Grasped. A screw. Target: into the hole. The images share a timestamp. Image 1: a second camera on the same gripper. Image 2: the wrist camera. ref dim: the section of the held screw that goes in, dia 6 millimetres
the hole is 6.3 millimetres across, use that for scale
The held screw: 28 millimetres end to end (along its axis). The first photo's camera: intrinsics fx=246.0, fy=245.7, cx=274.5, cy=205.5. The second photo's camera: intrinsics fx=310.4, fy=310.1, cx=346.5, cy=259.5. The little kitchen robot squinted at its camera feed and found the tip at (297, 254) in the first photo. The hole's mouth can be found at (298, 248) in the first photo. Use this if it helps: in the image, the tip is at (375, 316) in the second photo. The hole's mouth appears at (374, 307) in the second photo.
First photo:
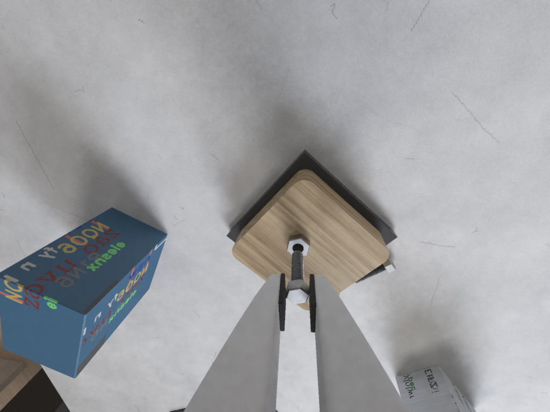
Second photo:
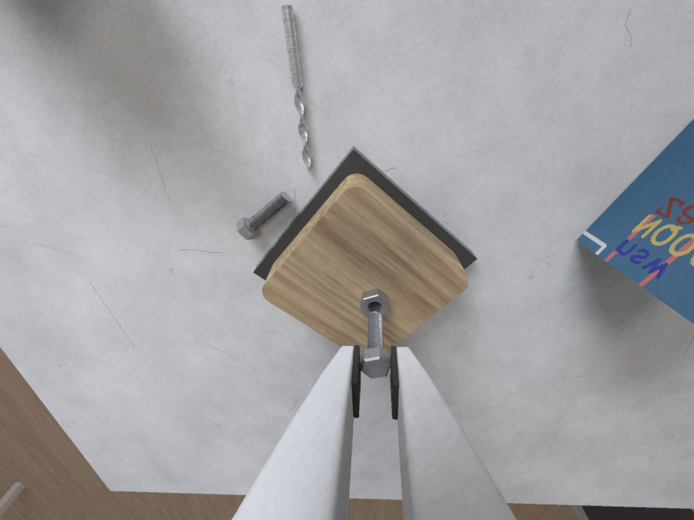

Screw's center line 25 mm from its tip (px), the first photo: (297, 291)
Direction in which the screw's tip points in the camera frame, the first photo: [0.08, -0.46, 0.88]
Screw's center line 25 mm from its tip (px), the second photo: (375, 362)
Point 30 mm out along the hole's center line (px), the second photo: (379, 362)
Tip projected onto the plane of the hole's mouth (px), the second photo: (374, 307)
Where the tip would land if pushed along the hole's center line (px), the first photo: (298, 248)

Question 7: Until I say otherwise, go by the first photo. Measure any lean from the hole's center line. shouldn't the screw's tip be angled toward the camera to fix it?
no

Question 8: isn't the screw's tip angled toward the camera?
yes

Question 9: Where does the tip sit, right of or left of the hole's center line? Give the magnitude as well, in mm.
0 mm

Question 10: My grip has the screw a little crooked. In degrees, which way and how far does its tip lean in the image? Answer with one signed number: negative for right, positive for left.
3°

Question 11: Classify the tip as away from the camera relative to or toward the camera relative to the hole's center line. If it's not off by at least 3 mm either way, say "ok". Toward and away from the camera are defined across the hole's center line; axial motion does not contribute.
ok

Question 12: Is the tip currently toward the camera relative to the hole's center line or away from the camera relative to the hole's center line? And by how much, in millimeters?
0 mm
